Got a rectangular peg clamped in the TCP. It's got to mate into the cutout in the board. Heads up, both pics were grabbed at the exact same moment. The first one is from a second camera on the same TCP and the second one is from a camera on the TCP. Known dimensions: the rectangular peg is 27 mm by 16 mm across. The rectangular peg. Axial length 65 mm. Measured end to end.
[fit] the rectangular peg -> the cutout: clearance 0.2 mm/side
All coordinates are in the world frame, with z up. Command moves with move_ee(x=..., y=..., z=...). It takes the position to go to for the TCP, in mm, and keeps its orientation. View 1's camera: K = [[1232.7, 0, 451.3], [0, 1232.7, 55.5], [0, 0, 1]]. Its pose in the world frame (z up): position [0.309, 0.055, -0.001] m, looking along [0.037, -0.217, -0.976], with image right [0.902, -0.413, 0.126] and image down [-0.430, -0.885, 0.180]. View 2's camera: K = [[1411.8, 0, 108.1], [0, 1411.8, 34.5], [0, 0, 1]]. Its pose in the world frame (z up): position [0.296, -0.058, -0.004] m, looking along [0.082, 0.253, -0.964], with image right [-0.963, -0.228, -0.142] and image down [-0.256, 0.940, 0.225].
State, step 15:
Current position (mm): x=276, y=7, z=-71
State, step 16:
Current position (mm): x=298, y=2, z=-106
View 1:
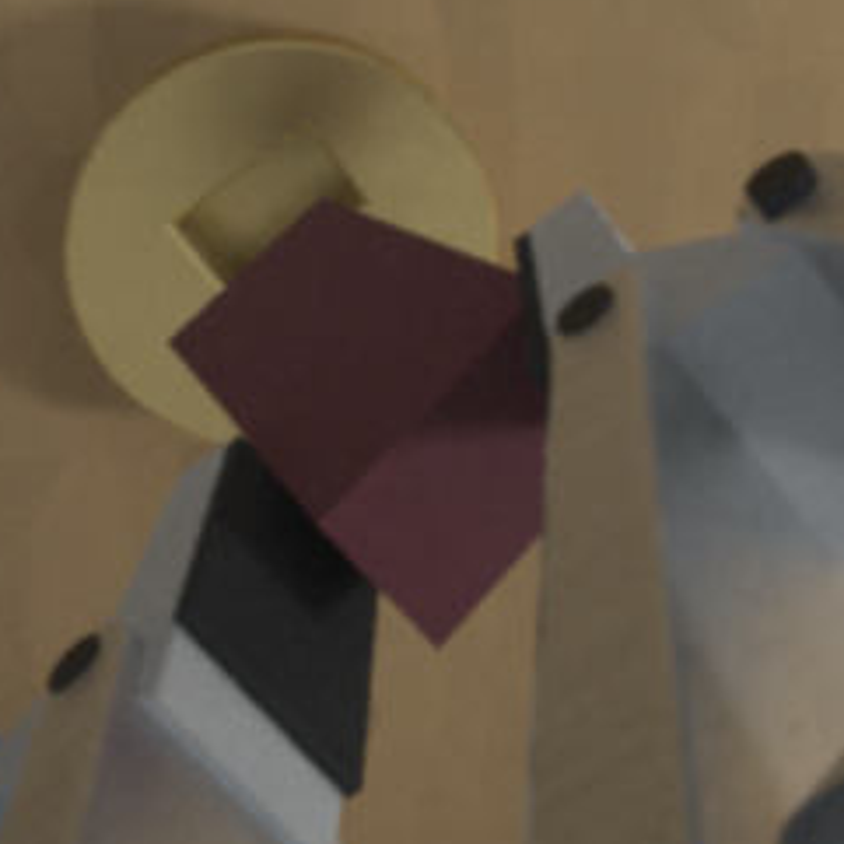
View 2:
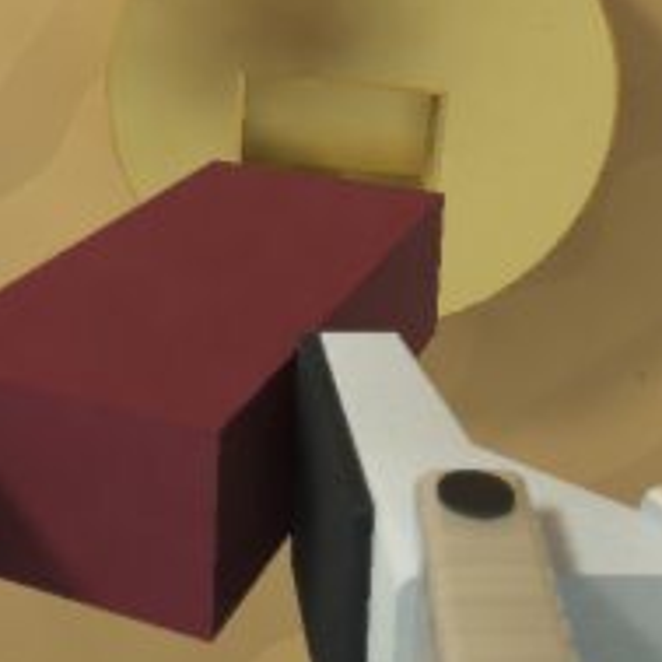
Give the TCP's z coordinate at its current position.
-106 mm

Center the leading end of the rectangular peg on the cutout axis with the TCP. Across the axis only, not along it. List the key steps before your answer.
Now at x=298, y=2, z=-106
Move by x=-3, y=1, z=0
x: 298 - 3 = 295
y: 2 + 1 = 3
z: -106 + 0 = -106
Final answer: move_ee(x=295, y=3, z=-106)

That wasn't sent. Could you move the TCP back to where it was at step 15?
move_ee(x=276, y=7, z=-71)
